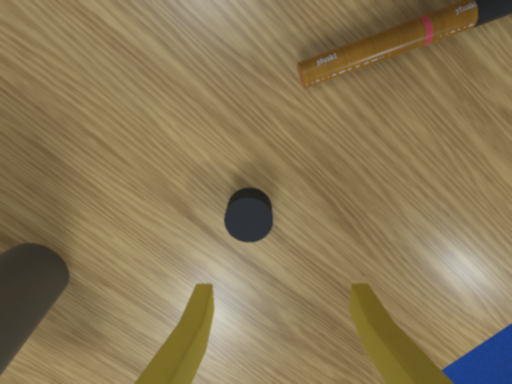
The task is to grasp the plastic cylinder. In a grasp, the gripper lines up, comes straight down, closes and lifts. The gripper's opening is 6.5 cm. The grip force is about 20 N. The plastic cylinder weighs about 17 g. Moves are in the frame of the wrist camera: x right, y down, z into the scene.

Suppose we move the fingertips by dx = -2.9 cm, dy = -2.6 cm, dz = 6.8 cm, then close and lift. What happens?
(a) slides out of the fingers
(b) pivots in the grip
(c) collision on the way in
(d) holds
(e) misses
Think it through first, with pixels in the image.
Open fingertips: [186, 226] and [279, 226]
Their height above the table: 1.5 cm
Way in: clear.
The fingers overlap it by 0.7 cm from their tips.
Width at the pads: 3.2 cm
Once gripped, the pads press on it about 5° from head-on.
Weight: about 17 g
Center of mass: [249, 214], 0.8 cm horizontally from the middle of where it's gripped
The pads can hold that.
Answer: d
